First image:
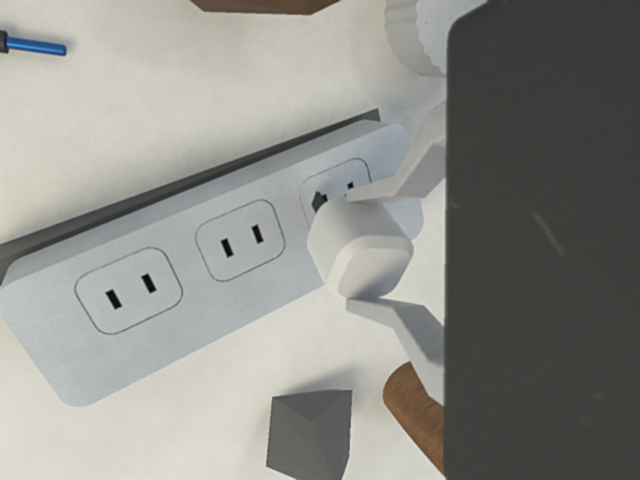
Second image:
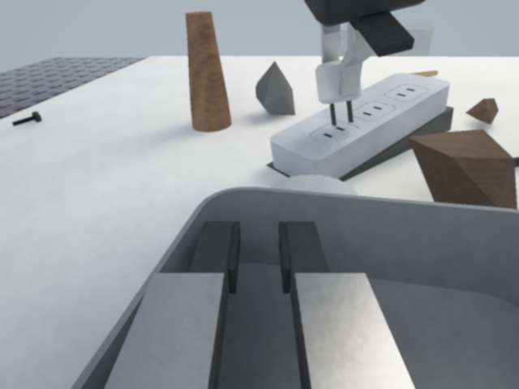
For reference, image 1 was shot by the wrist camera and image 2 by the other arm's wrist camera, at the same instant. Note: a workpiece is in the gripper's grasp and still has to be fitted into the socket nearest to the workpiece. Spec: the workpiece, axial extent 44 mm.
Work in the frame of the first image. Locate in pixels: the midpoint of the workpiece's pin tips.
(329, 199)
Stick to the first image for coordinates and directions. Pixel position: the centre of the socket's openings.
(338, 197)
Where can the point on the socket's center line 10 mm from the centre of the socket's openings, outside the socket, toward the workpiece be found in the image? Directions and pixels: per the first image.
(351, 202)
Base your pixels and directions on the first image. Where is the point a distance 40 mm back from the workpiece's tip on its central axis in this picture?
(369, 266)
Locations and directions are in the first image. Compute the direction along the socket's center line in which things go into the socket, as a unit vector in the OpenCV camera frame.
[-0.43, -0.30, 0.85]
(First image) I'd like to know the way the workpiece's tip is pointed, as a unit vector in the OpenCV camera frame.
[-0.30, -0.63, 0.72]
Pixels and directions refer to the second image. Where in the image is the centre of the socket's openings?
(334, 132)
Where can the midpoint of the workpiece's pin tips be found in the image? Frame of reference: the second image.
(342, 124)
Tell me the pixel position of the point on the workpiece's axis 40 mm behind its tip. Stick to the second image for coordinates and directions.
(336, 67)
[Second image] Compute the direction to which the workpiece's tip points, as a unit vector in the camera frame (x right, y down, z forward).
[0.17, 0.95, 0.25]
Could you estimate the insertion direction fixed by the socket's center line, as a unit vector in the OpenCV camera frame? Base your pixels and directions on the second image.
[0.15, 0.80, 0.59]
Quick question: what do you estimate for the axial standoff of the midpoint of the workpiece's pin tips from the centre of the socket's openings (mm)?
4.7 mm
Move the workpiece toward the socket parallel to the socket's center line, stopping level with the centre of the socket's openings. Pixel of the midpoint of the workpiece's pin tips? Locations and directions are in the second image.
(342, 130)
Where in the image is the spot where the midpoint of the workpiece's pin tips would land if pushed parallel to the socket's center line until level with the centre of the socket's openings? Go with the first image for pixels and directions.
(324, 196)
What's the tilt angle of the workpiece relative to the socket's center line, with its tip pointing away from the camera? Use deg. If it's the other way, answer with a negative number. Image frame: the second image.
-21
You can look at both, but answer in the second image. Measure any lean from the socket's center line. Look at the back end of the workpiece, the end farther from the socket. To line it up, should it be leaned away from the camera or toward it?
Toward it
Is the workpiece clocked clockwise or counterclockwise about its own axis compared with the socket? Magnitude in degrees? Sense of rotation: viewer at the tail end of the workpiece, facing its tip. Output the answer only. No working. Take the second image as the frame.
Clockwise, 27°
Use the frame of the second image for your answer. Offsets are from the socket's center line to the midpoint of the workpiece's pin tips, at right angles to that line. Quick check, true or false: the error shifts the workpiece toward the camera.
False
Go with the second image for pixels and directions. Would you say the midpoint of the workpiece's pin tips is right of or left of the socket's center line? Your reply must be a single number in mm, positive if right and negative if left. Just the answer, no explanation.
6.3
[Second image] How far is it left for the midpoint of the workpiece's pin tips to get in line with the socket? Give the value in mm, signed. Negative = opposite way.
6.3
